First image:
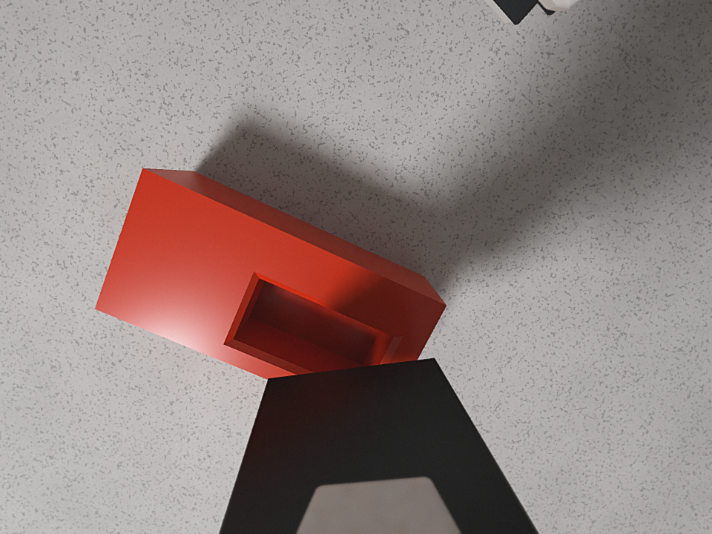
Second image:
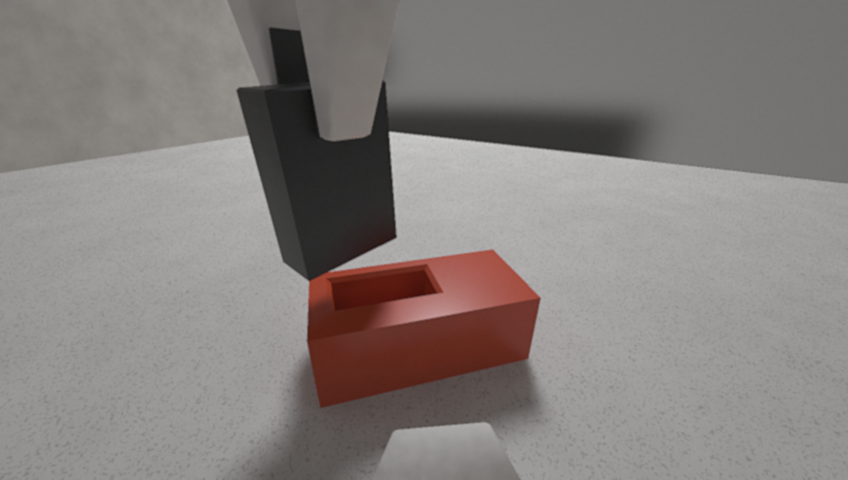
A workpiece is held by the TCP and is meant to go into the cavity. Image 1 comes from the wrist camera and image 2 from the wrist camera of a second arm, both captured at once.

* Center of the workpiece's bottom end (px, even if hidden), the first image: (355, 400)
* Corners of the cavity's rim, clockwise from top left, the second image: (330, 279), (424, 266), (438, 290), (332, 308)

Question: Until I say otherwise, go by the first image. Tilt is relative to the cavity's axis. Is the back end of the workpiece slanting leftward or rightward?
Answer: It slants rightward.

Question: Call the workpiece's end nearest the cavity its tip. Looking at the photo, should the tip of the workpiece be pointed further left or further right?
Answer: It should be pointed further right.
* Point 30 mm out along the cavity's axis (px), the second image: (379, 226)

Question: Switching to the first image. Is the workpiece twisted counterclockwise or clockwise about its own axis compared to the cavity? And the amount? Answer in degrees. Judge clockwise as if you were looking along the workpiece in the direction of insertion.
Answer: 30.8° counterclockwise

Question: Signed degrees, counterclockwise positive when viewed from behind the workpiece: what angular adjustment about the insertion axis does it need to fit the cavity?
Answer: -30.8
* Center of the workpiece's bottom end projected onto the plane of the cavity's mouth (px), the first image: (354, 367)

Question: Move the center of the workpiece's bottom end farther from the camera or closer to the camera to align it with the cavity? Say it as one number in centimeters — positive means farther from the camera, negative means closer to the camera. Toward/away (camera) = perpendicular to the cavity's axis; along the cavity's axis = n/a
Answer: -0.83

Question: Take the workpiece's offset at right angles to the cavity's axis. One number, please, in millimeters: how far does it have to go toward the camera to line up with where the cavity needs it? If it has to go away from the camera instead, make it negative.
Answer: +8.3 mm

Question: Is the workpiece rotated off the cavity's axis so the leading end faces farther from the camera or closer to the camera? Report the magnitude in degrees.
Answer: 0.6° farther
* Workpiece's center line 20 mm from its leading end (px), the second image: (336, 208)
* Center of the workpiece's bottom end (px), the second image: (343, 250)
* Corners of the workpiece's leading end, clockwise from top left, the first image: (271, 379), (431, 359), (435, 420), (281, 440)
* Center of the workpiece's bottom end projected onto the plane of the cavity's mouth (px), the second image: (347, 286)
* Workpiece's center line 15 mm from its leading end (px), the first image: (359, 435)
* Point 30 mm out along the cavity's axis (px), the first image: (301, 390)
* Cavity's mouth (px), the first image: (313, 340)
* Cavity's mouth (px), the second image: (383, 285)

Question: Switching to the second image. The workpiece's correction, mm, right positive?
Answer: 16.3 mm

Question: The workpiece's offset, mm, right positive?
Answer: -16.3 mm

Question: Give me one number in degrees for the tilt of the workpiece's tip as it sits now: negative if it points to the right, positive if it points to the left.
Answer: -2.2°

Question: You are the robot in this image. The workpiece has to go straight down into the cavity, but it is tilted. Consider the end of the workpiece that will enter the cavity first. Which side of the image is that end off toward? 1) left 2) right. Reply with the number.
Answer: 2
